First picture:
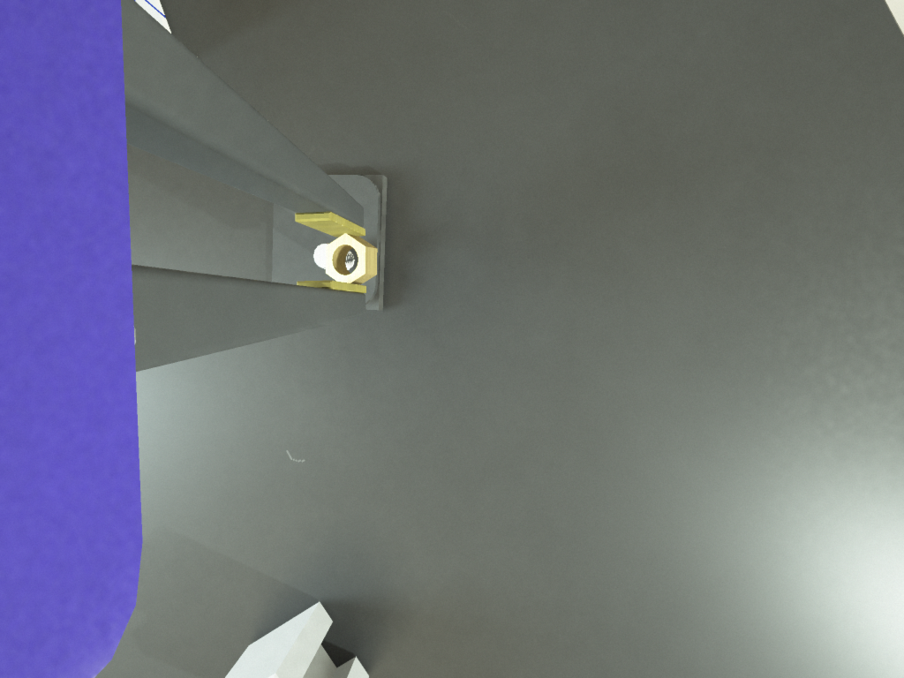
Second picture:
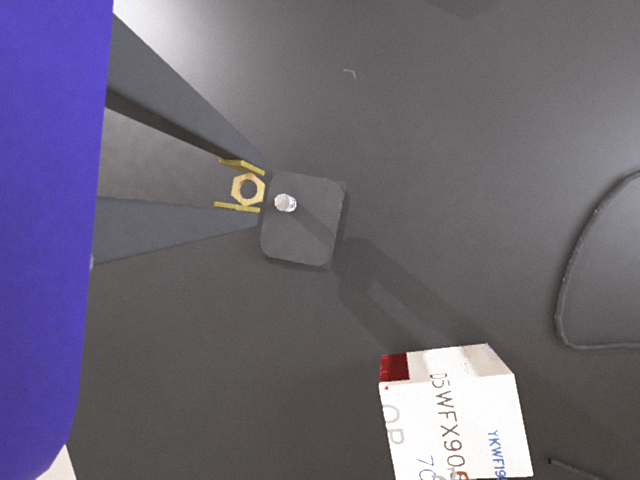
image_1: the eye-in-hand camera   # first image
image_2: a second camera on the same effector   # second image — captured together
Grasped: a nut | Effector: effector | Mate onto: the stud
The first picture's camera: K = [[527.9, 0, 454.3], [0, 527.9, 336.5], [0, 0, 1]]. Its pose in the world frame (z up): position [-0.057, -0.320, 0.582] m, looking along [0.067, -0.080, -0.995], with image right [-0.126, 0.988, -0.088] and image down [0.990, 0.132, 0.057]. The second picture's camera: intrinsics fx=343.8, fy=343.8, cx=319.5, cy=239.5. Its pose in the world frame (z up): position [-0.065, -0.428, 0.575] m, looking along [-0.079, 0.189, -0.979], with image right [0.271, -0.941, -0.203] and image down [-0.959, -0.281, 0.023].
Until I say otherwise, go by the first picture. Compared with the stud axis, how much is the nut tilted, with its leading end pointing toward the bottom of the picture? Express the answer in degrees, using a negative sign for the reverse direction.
-3.6
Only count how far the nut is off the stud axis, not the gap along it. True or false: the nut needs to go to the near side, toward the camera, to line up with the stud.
False
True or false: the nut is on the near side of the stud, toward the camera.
True
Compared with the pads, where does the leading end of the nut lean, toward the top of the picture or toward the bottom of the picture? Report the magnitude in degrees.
Up, 1.6°
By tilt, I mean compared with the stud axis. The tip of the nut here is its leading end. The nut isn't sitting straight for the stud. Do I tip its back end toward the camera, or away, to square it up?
Toward
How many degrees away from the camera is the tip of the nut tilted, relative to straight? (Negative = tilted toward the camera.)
-9.4°
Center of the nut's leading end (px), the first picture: (358, 261)
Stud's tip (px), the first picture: (324, 255)
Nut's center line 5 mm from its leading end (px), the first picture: (348, 260)
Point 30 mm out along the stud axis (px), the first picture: (272, 244)
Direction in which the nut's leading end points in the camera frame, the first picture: [0.36, -0.07, 0.93]
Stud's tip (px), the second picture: (282, 202)
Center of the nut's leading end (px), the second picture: (249, 190)
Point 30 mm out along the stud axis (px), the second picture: (266, 197)
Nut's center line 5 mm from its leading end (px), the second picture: (248, 189)
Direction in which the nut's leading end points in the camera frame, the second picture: [-0.08, -0.05, 1.00]
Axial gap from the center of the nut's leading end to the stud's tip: 7.7 mm
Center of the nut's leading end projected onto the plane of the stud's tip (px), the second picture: (254, 192)
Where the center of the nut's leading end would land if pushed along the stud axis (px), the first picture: (367, 263)
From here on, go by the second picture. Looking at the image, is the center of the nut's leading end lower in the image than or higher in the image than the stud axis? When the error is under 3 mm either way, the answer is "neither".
Higher
